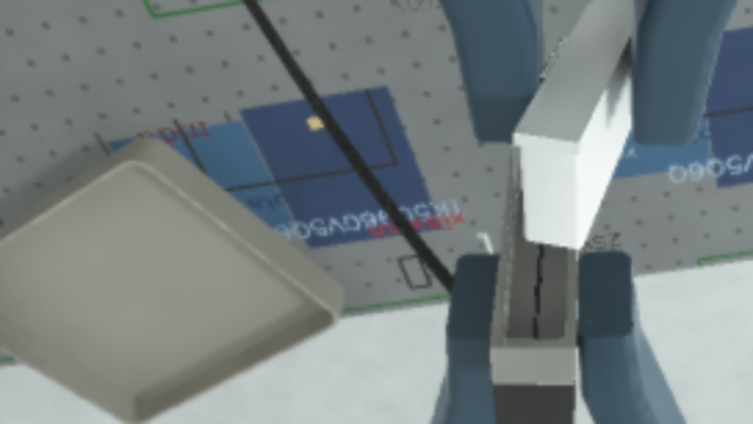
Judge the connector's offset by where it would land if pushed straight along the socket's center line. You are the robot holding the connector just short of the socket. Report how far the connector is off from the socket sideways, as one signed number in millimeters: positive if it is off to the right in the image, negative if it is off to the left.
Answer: +7.9 mm

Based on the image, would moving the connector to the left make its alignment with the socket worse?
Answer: No

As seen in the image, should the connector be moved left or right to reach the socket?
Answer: Left

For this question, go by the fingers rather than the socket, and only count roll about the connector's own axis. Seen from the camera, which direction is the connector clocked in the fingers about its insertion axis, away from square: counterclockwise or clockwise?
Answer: clockwise

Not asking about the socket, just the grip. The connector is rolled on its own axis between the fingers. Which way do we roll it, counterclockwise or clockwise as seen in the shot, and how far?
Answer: Counterclockwise, 15°

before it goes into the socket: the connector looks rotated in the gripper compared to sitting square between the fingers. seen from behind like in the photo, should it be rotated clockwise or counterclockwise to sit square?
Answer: counterclockwise

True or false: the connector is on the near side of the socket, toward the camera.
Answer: False

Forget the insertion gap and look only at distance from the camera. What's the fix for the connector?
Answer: Move it toward the camera.

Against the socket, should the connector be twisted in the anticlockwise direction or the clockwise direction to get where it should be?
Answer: anticlockwise

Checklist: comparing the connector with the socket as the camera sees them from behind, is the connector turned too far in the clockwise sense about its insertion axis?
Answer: Yes

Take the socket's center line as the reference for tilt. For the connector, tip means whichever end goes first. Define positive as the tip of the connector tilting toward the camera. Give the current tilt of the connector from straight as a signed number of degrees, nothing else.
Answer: 5

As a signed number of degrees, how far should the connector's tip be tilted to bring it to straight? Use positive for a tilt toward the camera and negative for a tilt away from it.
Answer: -5°

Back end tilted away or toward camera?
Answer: away
